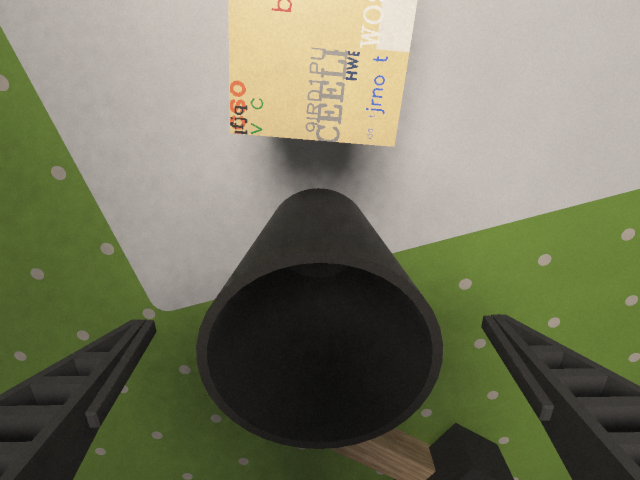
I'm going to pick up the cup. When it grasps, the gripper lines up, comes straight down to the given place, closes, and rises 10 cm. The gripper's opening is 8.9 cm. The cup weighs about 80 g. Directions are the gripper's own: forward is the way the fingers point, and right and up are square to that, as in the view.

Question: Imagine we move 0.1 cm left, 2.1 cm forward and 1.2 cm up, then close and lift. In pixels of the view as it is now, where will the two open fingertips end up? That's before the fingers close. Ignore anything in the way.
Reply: (172, 251) and (459, 247)

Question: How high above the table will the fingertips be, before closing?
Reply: 10.1 cm

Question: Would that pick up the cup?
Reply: No

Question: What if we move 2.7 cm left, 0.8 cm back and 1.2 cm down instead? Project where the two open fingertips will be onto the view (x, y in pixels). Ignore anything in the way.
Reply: (54, 382) and (386, 377)

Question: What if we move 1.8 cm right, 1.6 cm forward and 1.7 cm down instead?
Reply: (239, 338) and (510, 334)
